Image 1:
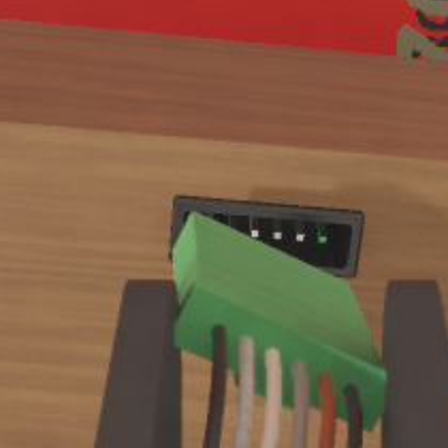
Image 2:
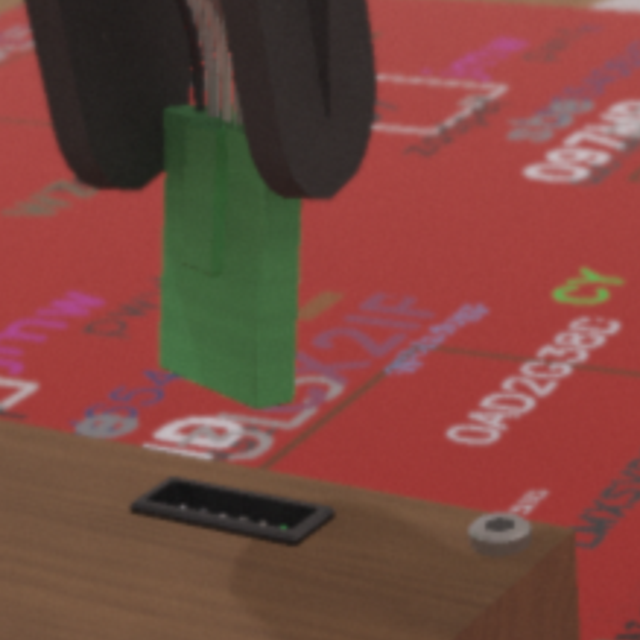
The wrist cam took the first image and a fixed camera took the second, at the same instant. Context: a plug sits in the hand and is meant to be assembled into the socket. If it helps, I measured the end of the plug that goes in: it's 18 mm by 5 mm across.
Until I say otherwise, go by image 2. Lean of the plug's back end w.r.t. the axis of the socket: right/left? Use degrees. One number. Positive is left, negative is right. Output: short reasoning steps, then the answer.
Leading end at (225, 385)
20 mm back along its center line: (231, 194)
If it were straight, that would be at (209, 200)
The difference has a component of 23.1 px right
At about 10.01 px/mm, that's 23.1 / 10.01 = 2.3 mm
Its back end leans asin(2.3 / 20) = 7° that way, so its leading end points left
=> -7
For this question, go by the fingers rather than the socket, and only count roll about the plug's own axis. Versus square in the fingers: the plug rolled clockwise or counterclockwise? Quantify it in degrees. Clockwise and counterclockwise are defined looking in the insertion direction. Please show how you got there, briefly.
Across its leading end, its midline runs from (204, 388) to (245, 381)
Square in the fingers, that would run from (212, 391) to (236, 379)
So it's rolled about 27° clockwise
=> 27° clockwise
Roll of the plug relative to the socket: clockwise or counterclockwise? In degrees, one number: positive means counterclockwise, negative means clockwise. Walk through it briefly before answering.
Across its leading end, its midline runs from (204, 388) to (245, 381)
Matched to the socket, that would run from (210, 390) to (238, 380)
So it's rolled about 21° clockwise
=> -21
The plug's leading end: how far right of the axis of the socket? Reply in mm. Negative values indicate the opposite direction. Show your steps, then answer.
Leading end at (225, 385), socket at (231, 504)
Gap along the axis ≈ 12.1 mm
Pushed straight in, it lands at (234, 494)
Its miss has a component of 4.2 px right
Scale that way ≈ 9.78 px/mm
Offset = 4.2 / 9.78 = 0.4 mm
=> 0.4
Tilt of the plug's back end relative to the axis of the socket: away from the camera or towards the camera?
Away
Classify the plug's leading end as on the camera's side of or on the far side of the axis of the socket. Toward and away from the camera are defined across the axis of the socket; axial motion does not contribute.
Far side
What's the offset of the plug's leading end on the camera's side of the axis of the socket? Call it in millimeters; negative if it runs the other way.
-2.4
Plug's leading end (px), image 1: (261, 268)
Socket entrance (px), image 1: (266, 240)
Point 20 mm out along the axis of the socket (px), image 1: (272, 323)
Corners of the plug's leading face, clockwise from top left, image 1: (192, 209), (351, 283), (328, 325), (170, 253)
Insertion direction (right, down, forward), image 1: [-0.04, -0.48, 0.88]
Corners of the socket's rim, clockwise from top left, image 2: (143, 500), (173, 479), (320, 508), (291, 530)
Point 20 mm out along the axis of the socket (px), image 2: (215, 322)
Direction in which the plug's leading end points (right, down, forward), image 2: [-0.05, 0.99, 0.15]
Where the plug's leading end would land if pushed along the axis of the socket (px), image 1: (258, 221)
